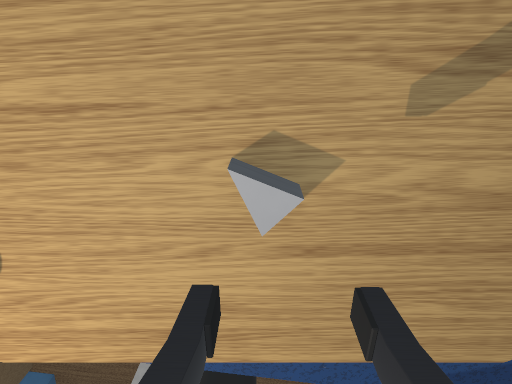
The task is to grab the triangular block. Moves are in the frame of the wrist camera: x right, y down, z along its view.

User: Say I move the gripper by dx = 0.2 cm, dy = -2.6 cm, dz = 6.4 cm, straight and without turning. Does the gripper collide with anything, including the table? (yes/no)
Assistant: no
